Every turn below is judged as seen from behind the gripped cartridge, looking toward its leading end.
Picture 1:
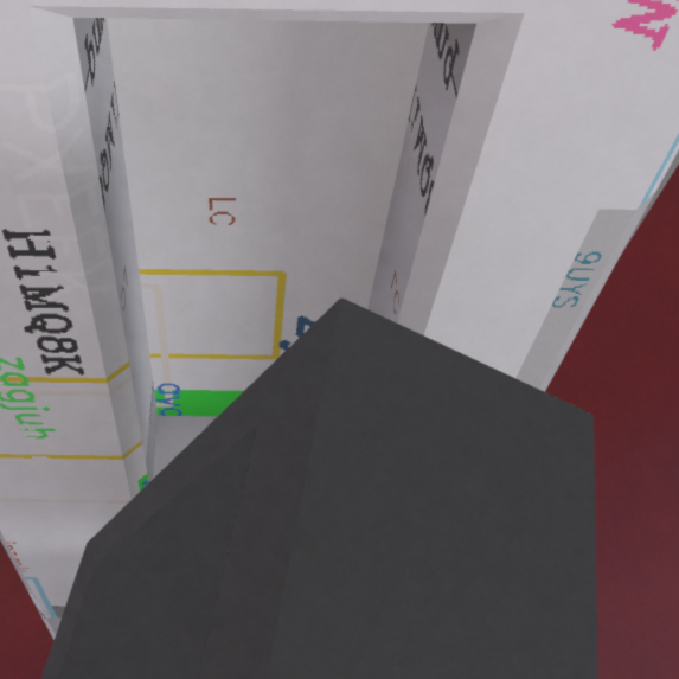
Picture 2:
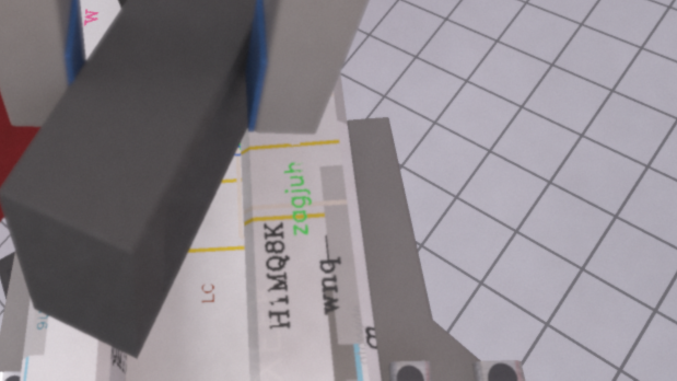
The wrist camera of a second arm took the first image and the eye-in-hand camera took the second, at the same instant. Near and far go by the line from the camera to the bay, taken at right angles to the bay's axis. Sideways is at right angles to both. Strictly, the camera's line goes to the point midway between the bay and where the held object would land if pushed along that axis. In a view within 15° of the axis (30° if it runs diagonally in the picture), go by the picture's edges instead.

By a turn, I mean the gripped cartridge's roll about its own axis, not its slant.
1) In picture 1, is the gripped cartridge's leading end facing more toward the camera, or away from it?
Away

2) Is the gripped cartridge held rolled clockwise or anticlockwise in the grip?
Clockwise

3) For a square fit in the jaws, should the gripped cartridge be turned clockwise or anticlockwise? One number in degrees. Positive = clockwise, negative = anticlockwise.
-24
